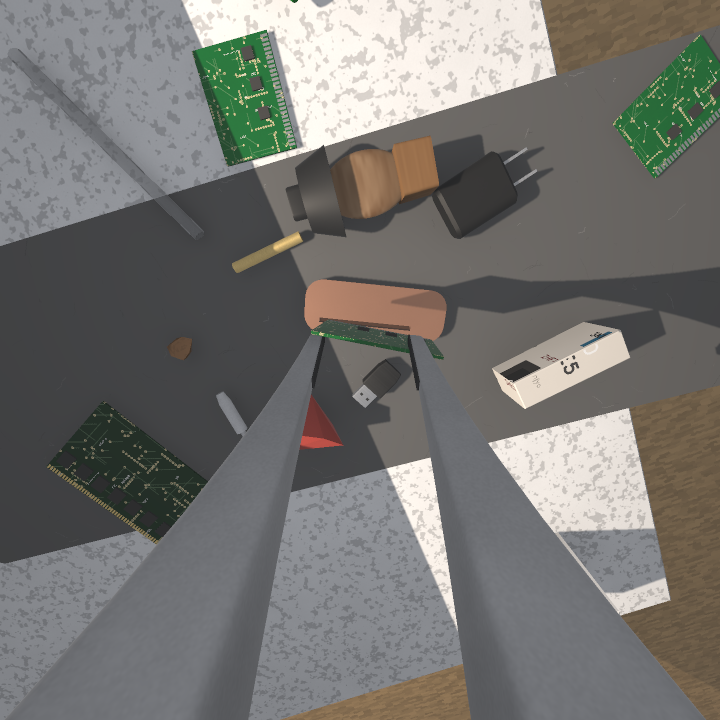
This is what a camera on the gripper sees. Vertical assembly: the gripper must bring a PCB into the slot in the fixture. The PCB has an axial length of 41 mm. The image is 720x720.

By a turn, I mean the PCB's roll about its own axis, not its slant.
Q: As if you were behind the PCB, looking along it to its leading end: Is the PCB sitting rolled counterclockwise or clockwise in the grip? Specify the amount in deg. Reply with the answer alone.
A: Clockwise, 10°
